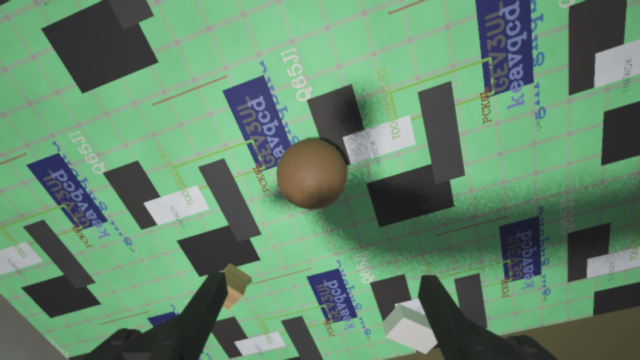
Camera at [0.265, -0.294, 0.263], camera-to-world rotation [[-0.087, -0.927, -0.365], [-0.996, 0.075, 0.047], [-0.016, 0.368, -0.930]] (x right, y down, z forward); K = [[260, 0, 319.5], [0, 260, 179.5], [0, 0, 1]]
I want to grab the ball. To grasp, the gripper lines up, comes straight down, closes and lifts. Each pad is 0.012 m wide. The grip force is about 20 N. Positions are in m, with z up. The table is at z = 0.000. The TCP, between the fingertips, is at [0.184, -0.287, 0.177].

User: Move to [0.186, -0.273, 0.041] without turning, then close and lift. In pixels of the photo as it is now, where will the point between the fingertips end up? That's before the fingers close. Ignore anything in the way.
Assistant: [308, 172]

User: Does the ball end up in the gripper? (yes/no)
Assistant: yes

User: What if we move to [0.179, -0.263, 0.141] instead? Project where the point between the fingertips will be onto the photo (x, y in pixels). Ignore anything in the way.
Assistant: [280, 246]

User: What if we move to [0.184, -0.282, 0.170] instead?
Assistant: [312, 273]
